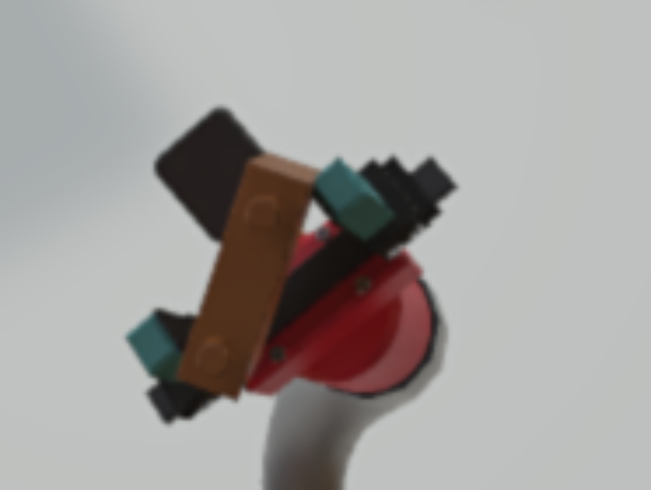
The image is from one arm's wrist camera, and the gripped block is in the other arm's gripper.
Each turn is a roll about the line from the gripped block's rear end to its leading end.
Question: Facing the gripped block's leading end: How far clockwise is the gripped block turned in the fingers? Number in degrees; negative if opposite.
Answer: -30.9
